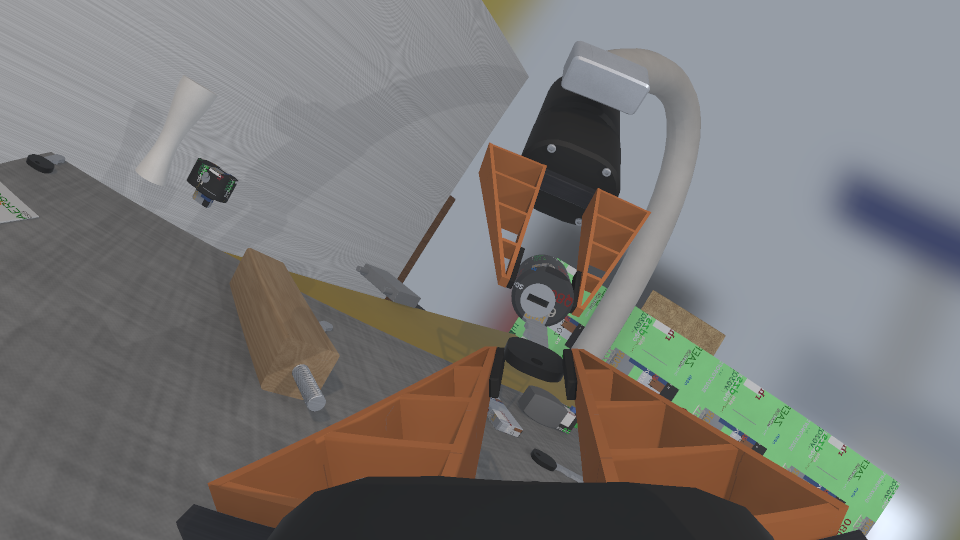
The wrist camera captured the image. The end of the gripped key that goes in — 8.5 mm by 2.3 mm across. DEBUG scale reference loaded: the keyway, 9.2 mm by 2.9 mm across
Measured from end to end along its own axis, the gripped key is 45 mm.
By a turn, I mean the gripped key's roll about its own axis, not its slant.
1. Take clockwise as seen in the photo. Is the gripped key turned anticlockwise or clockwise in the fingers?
clockwise
